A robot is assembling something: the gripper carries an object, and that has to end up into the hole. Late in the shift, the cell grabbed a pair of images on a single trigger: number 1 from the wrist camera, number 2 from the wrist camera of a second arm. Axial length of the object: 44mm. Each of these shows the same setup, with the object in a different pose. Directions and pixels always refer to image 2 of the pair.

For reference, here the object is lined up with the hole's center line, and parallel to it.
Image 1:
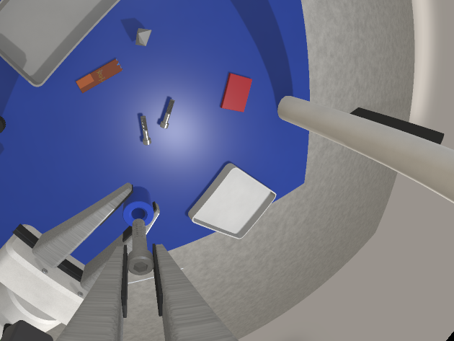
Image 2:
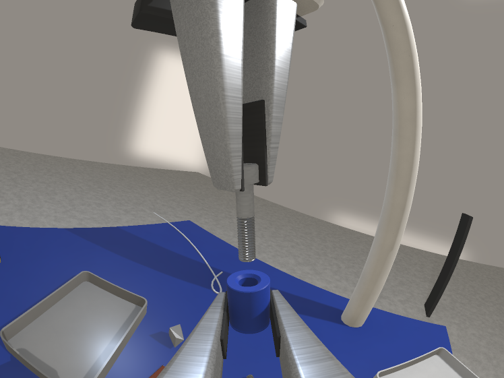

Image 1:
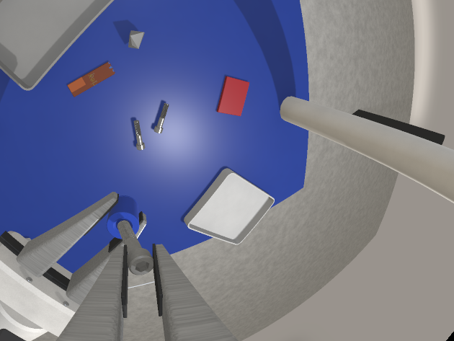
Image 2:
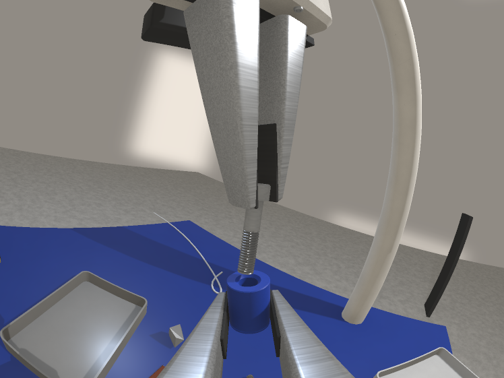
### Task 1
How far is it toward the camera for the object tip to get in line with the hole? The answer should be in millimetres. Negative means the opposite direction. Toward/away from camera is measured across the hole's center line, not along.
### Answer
2.3

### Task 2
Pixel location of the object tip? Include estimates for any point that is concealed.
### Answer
(245, 271)

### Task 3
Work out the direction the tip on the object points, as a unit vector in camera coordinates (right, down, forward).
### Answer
[-0.13, 0.97, -0.19]

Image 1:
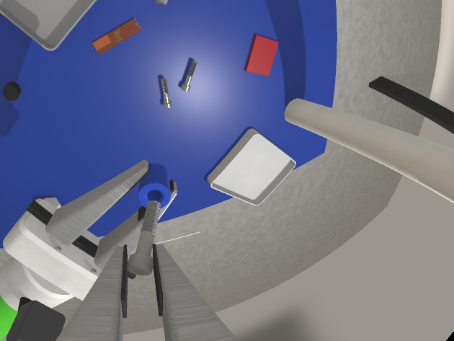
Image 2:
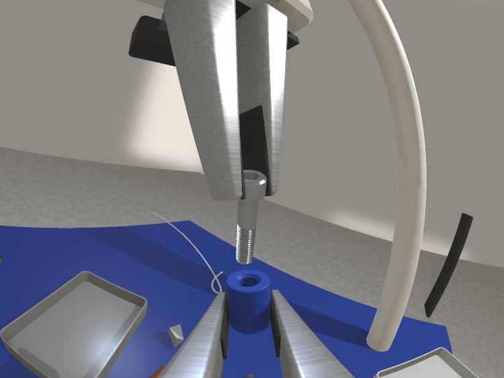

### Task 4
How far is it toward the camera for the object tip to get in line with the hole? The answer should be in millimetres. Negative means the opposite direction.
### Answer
1.7

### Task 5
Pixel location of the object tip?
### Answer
(244, 259)

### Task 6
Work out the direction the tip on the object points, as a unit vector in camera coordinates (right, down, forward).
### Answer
[-0.05, 0.96, 0.29]

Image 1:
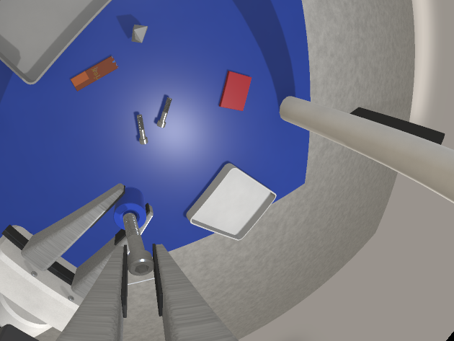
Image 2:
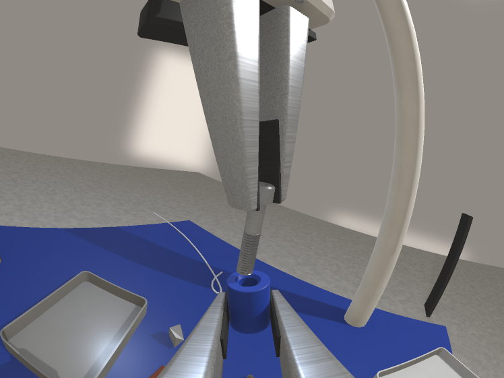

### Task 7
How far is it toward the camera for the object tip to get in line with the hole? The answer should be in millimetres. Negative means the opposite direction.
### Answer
1.4

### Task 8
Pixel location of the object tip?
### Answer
(244, 271)

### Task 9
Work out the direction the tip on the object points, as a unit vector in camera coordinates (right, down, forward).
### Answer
[-0.16, 0.99, -0.02]
